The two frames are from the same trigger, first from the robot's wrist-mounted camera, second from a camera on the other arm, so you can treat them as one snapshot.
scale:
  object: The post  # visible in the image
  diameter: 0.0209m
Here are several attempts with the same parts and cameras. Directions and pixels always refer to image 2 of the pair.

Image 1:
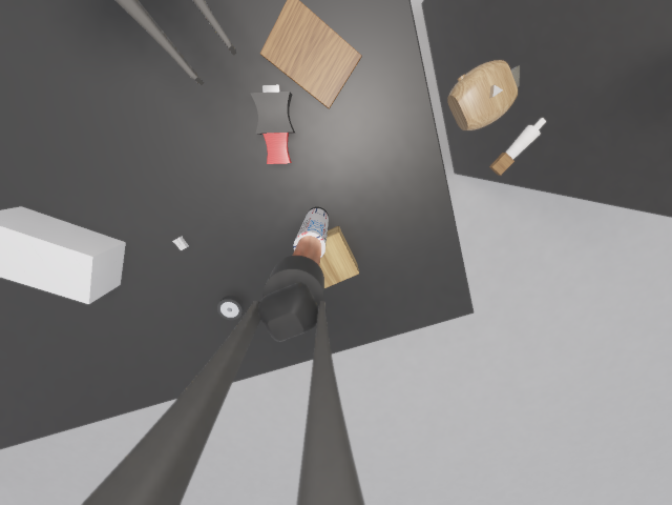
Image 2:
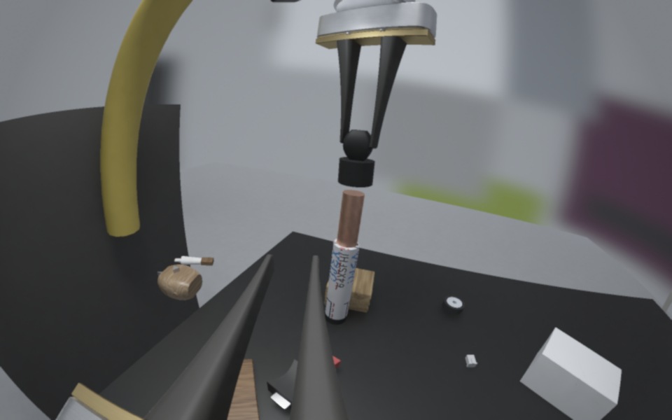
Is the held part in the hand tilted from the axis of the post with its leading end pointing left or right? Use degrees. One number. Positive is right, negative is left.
2.5
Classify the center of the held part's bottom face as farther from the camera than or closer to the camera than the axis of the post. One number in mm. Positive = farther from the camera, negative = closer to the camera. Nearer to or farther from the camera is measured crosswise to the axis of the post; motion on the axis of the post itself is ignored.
-2
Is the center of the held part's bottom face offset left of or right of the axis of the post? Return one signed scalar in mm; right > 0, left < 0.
0
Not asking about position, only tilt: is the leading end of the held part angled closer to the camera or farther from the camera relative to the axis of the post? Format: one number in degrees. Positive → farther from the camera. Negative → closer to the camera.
1.2
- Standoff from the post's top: 10 mm

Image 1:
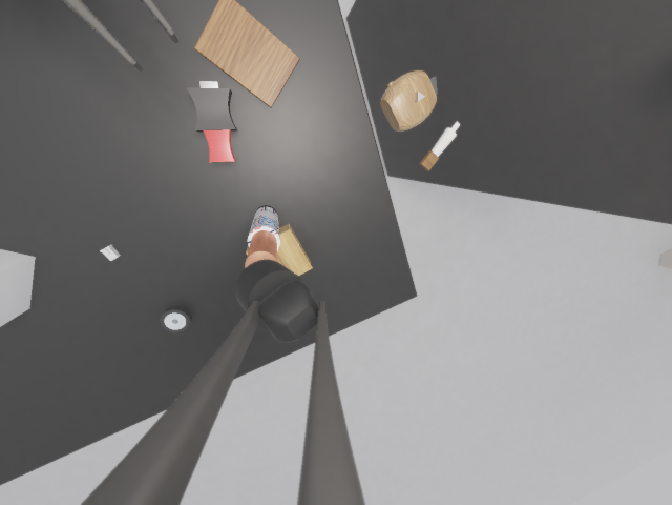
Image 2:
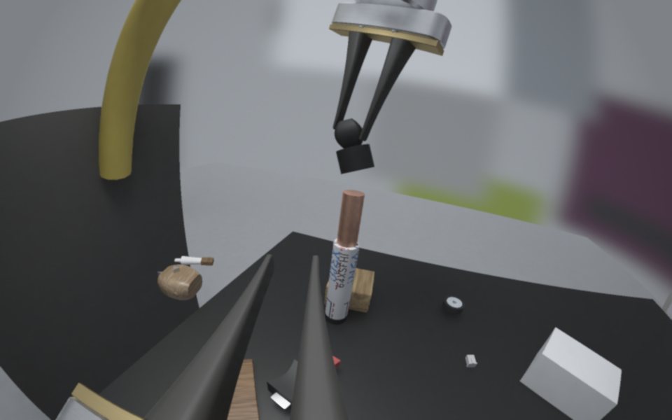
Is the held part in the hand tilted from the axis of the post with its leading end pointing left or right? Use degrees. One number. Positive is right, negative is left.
20.3
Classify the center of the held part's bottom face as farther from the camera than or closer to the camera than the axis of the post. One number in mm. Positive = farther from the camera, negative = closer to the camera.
4
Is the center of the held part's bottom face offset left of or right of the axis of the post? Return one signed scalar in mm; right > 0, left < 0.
1
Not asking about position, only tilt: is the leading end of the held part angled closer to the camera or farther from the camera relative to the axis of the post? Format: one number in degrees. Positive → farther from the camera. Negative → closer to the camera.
-10.3
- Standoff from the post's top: 21 mm

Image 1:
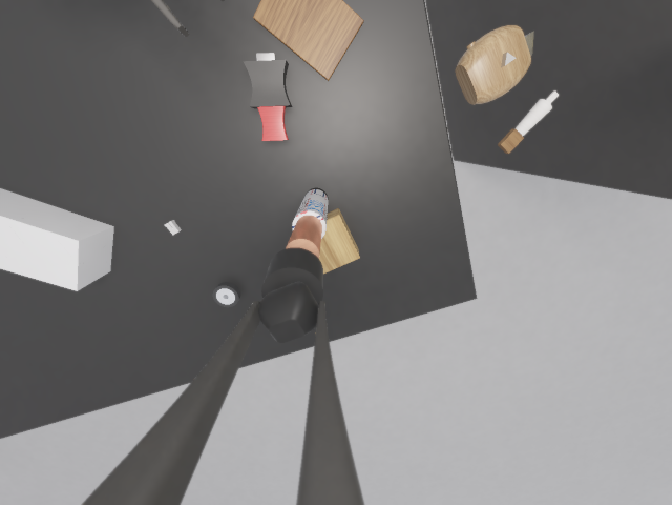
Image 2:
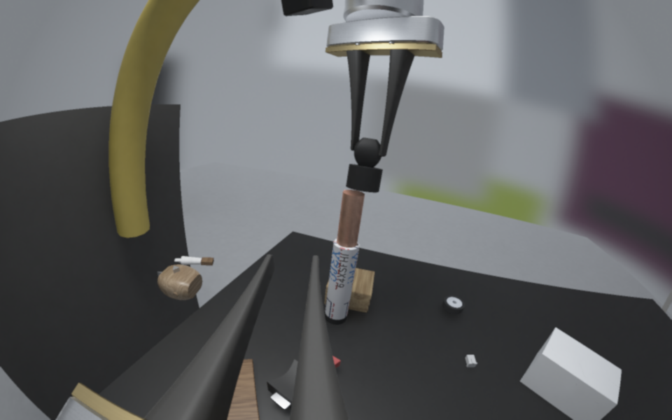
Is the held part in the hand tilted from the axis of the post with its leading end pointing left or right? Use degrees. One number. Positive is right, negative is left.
-1.2
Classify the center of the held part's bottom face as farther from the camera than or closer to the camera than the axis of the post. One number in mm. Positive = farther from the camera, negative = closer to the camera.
6
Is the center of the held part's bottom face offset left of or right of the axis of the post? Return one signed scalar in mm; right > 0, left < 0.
7
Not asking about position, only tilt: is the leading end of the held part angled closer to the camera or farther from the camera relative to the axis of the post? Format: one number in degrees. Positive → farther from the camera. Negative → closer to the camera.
-6.0
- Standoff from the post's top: 3 mm

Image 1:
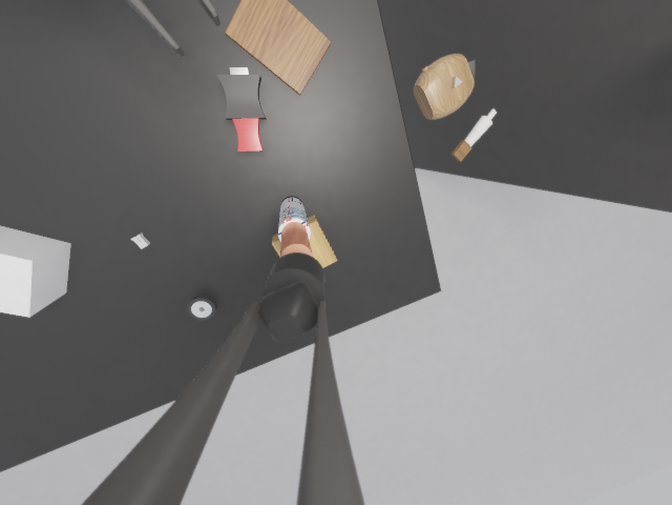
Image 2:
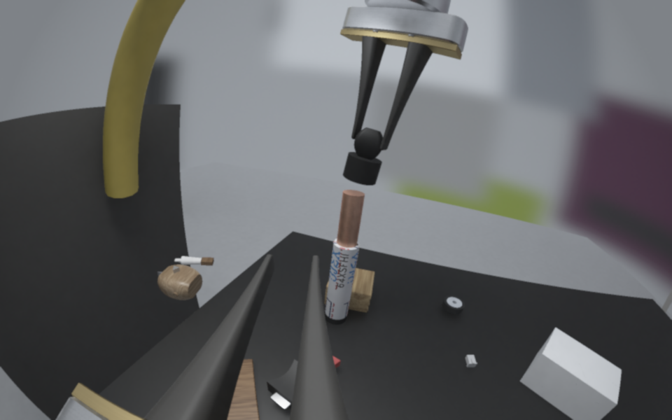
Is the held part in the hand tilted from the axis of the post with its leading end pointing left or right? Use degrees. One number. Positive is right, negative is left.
-7.6
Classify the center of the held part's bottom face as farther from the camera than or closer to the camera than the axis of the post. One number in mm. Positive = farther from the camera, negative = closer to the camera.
5
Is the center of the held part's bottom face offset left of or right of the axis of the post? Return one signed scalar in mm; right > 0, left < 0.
3
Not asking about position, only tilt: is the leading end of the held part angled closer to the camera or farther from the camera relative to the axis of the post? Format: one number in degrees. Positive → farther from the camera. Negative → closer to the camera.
4.1
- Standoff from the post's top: 13 mm
